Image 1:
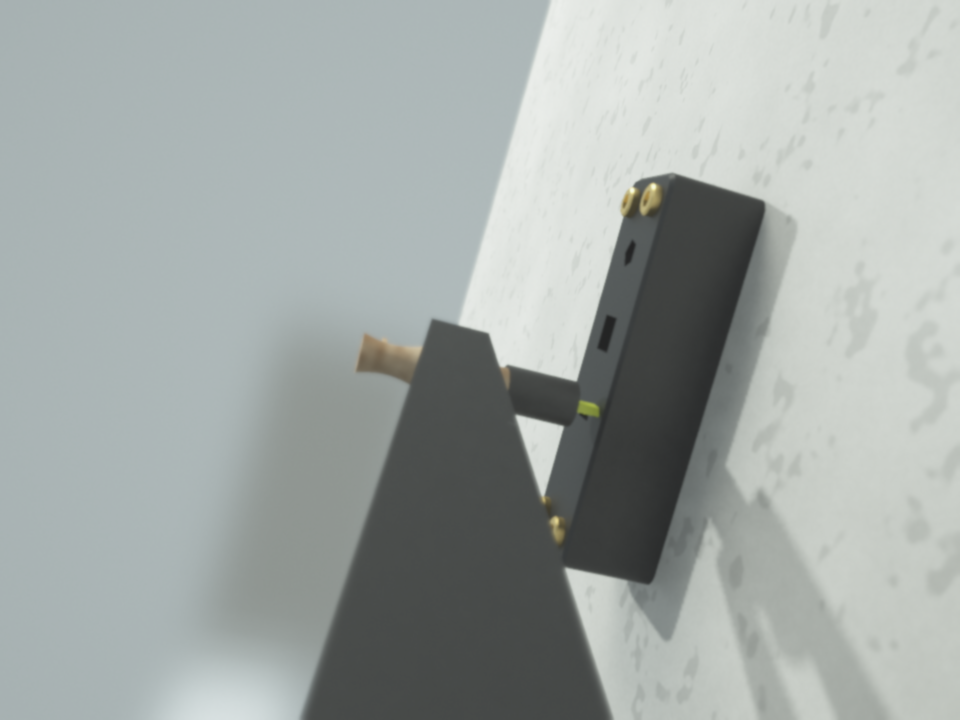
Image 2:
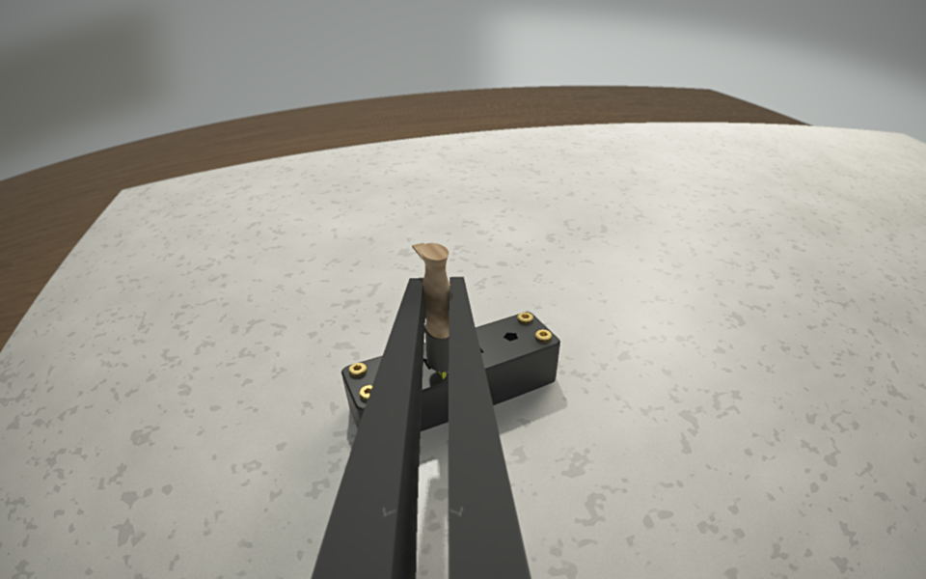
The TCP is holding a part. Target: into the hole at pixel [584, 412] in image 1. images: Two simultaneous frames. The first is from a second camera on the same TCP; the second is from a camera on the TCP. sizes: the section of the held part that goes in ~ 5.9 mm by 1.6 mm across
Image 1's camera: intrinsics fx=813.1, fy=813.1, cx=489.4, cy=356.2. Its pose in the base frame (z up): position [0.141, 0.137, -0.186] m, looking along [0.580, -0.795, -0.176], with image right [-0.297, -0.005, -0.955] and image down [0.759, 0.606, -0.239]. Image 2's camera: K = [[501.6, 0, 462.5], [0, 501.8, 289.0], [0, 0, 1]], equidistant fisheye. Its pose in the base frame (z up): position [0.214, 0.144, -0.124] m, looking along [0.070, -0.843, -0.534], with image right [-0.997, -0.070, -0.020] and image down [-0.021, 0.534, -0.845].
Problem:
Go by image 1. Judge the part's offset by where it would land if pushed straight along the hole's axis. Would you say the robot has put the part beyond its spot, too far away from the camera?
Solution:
No
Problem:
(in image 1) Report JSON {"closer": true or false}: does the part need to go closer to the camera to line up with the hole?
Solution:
{"closer": false}
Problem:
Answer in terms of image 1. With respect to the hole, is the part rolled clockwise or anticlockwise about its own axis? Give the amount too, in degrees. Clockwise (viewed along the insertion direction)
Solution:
0°
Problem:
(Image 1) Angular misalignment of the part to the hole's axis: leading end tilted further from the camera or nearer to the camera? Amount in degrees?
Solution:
0°
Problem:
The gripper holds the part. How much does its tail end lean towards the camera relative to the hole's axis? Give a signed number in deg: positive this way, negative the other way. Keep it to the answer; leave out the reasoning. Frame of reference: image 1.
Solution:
0
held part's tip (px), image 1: (595, 410)
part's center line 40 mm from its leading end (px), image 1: (387, 359)
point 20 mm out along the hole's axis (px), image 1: (486, 388)
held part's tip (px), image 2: (441, 373)
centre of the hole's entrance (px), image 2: (428, 363)
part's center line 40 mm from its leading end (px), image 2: (435, 266)
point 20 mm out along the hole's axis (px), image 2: (424, 314)
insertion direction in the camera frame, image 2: [0.02, 0.85, 0.53]
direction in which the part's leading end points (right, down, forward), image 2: [0.02, 0.85, 0.53]
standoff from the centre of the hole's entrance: 0.1 mm
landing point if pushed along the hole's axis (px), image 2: (441, 373)
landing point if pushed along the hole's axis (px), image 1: (596, 410)
